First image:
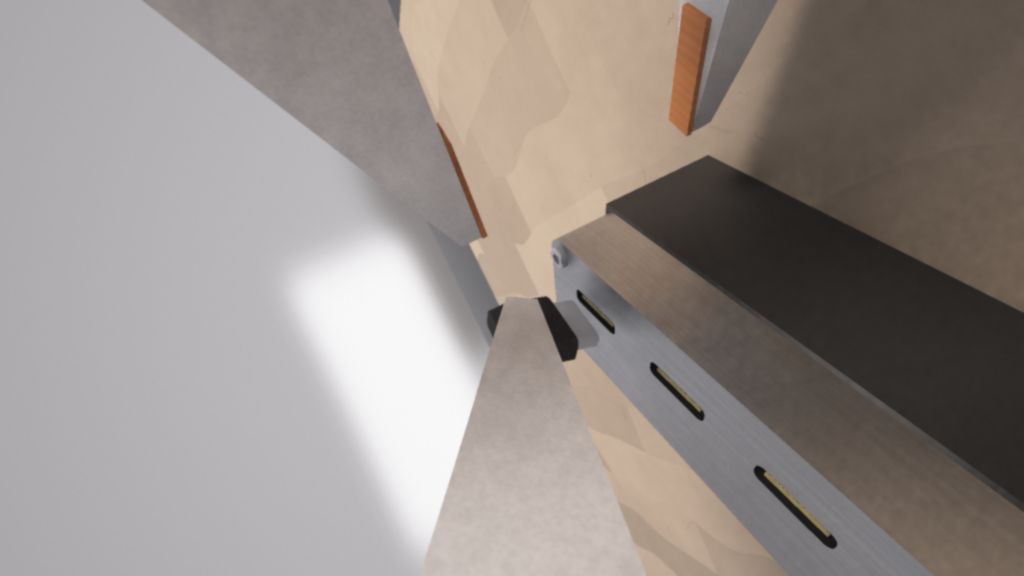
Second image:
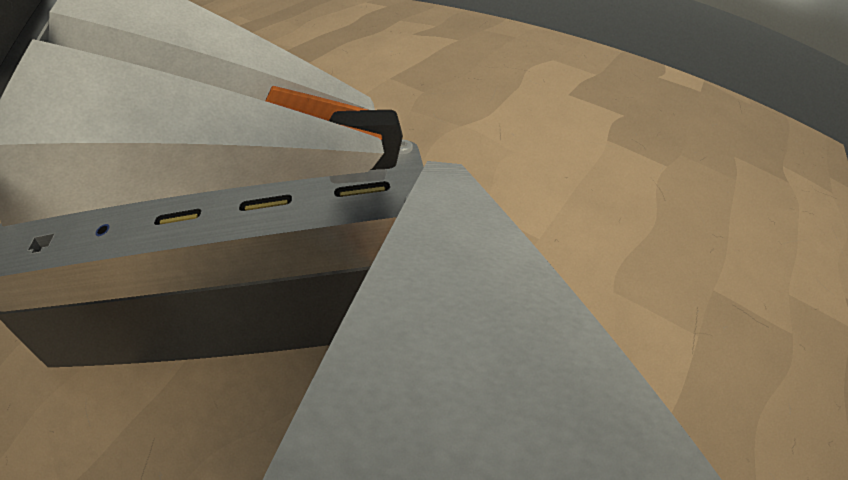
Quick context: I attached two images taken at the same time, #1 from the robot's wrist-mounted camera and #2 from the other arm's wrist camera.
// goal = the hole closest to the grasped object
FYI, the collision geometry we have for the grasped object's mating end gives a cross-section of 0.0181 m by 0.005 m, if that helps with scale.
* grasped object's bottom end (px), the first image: x=583, y=322
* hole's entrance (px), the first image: x=594, y=311
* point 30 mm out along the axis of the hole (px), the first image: x=506, y=360
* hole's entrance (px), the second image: x=362, y=189
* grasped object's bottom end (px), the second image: x=357, y=176
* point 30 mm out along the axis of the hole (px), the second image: x=351, y=108
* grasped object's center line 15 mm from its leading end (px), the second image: x=361, y=144
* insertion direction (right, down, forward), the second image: [0.02, 0.70, 0.71]
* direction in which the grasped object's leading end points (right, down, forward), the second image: [-0.19, 0.51, 0.84]
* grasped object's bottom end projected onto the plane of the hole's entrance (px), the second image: x=359, y=187
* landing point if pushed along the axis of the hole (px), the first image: x=596, y=315

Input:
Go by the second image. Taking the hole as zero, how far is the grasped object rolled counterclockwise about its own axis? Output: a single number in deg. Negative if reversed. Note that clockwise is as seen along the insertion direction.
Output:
4.1

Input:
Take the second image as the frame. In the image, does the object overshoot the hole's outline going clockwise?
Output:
No.

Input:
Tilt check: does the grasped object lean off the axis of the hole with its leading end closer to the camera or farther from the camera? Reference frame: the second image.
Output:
farther

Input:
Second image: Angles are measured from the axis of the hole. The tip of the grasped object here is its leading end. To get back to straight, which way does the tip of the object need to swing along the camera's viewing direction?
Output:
Toward the camera

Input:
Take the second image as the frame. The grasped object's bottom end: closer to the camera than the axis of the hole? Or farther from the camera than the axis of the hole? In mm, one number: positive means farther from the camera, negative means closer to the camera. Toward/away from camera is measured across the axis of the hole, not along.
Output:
0.9

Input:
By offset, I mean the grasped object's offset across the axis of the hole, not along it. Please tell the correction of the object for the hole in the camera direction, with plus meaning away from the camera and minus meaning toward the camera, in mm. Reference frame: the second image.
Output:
-0.9 mm

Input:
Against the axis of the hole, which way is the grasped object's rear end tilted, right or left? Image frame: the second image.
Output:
right

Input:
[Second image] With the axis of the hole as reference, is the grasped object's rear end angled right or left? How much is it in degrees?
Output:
9.7° right

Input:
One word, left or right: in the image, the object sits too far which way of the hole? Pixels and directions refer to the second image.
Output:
left

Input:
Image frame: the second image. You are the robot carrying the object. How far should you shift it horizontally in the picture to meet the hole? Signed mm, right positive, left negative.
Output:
+0.8 mm

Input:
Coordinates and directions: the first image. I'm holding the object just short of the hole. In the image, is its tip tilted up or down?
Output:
Down

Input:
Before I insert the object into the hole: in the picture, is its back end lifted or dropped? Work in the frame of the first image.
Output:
Lifted
